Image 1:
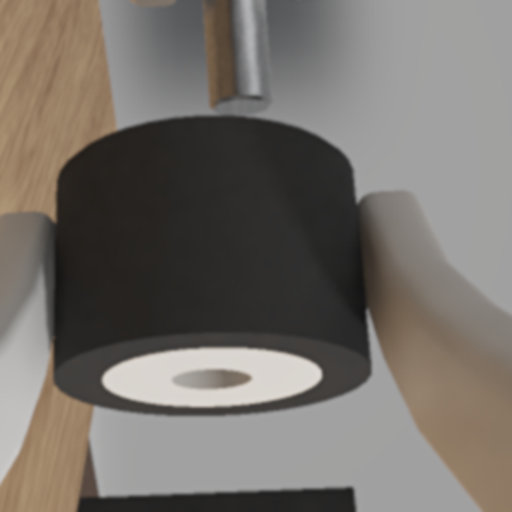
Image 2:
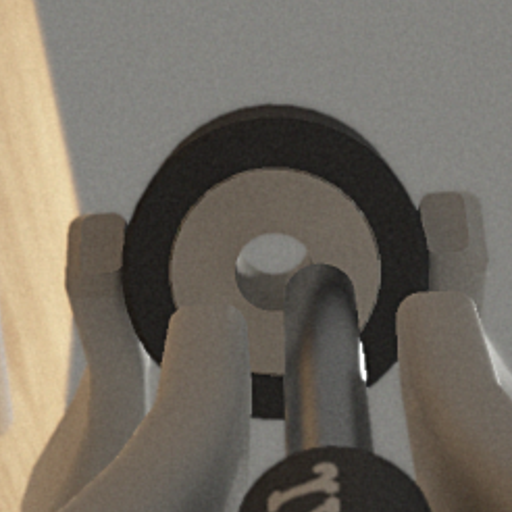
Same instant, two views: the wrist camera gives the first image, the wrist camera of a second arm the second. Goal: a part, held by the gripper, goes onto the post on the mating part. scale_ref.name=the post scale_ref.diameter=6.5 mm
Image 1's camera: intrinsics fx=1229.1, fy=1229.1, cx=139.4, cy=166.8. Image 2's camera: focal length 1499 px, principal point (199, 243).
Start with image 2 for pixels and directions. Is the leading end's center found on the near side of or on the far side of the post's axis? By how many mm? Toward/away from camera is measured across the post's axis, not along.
0.5 mm to the far side

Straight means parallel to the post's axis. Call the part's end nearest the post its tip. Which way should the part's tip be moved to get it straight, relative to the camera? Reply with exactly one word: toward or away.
away

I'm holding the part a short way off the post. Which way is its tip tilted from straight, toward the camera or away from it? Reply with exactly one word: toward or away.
toward
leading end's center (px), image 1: (204, 178)
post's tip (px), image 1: (241, 107)
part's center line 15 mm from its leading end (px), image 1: (209, 320)
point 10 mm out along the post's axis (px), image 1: (247, 202)
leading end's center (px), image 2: (274, 272)
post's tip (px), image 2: (319, 295)
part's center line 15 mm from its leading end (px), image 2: (274, 247)
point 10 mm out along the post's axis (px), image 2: (317, 257)
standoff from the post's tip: 7.3 mm
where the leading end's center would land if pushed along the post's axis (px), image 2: (274, 301)
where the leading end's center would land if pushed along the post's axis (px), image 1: (200, 109)

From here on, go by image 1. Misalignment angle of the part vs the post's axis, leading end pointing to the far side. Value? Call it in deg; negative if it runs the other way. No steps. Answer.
10

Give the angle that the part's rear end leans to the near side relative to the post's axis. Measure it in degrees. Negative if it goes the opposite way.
10

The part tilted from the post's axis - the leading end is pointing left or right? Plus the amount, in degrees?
1° right

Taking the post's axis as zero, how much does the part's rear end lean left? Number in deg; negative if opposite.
1
